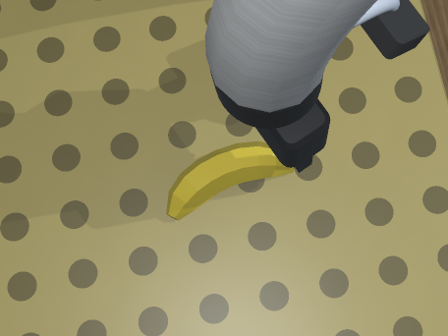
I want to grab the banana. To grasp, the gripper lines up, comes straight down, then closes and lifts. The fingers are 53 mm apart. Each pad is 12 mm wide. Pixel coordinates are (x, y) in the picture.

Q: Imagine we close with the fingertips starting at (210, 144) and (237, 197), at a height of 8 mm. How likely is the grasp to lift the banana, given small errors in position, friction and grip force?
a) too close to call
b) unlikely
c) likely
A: c
